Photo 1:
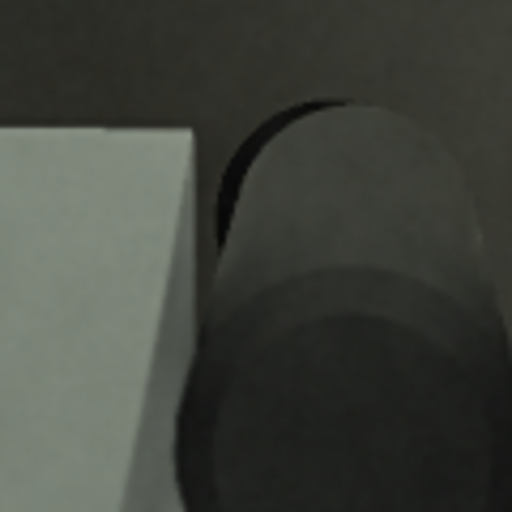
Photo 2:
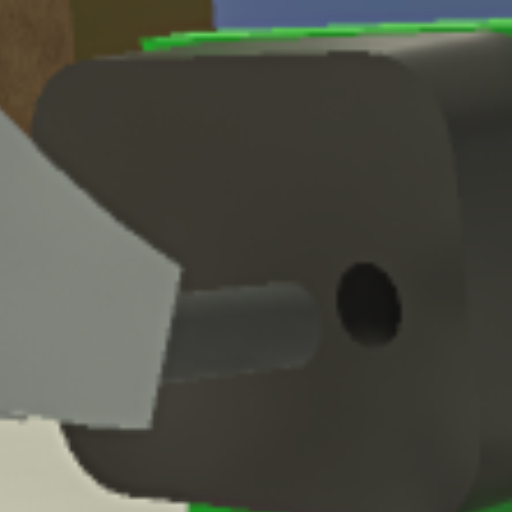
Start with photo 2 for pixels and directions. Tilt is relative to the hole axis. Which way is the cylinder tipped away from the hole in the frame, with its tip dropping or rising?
dropping
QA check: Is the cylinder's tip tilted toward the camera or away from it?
The tip is tilted 6° away from the camera.
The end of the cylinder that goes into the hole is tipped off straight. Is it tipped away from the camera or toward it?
away
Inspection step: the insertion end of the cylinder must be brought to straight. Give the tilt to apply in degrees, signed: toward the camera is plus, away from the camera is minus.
6°
